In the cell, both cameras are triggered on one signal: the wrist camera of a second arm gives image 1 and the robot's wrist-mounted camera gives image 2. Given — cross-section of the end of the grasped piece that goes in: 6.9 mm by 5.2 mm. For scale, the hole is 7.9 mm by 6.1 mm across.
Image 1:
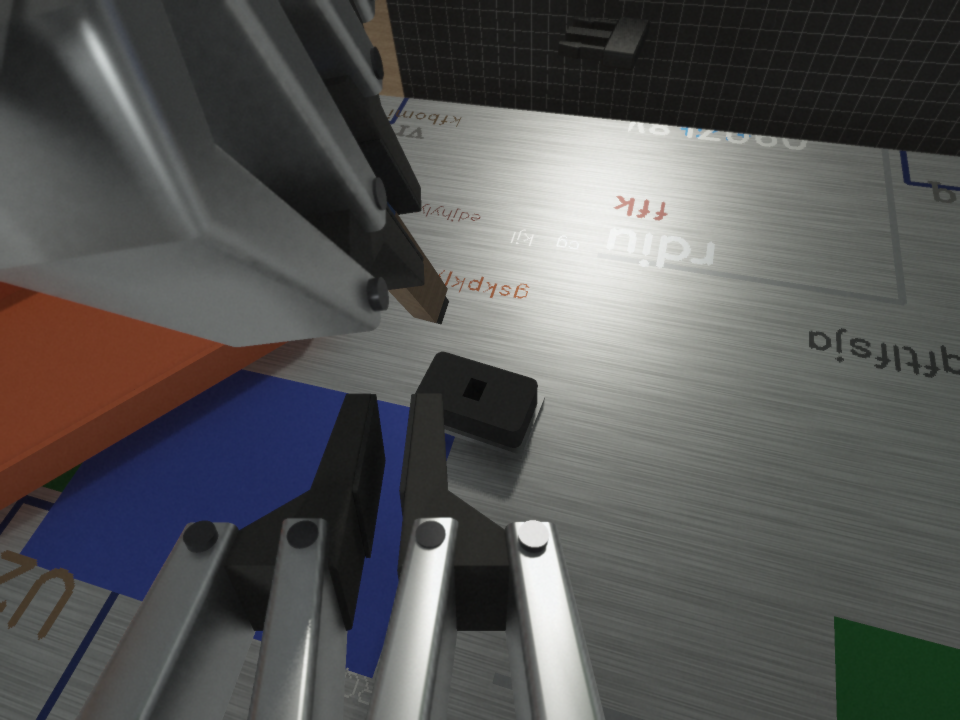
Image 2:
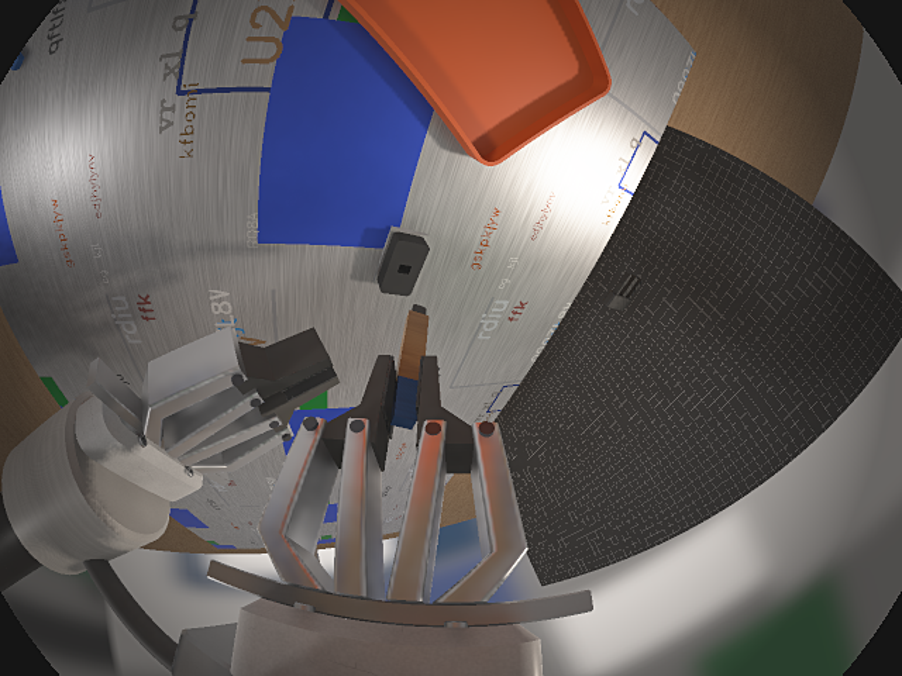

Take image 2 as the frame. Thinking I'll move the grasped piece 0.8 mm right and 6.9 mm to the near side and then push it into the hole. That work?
Not yet. That move goes the wrong way. Tilt the grasped piece's rear end 17° right and 13° to the far side, pivoting on its tip. Move the grasped piece 0.8 mm right and 6.9 mm to the far side. Then guide it straight in.

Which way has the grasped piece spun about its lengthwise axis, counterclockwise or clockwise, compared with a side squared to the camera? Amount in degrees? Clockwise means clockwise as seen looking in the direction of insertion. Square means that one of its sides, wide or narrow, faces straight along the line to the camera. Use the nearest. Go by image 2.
Can't tell exactly from this view: somewhere between 38° clockwise and 2° clockwise. I'd look again from closer, or from another side.

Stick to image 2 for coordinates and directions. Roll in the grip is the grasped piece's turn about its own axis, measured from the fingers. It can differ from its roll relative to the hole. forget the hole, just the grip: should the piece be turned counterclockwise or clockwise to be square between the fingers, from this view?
counterclockwise
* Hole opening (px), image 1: (474, 389)
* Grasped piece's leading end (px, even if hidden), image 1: (439, 314)
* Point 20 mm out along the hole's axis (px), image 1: (470, 356)
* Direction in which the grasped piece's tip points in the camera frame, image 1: [0.19, 0.24, 0.95]
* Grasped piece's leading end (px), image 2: (418, 307)
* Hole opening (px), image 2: (404, 269)
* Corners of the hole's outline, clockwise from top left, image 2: (400, 264), (411, 266), (408, 274), (397, 272)
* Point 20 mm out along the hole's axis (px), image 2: (412, 287)
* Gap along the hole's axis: 45.0 mm
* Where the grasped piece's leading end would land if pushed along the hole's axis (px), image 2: (399, 261)
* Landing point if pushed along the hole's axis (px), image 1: (455, 396)

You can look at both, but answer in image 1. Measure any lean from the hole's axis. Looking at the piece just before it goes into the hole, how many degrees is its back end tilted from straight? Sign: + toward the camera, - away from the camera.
+18°

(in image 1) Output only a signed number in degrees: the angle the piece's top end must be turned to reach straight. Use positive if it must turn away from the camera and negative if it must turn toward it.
18

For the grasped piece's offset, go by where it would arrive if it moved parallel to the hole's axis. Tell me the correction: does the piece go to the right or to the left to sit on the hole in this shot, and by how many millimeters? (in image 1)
To the right, 6.8 millimeters

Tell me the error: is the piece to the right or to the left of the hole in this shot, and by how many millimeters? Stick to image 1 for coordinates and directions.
To the left, 6.8 millimeters
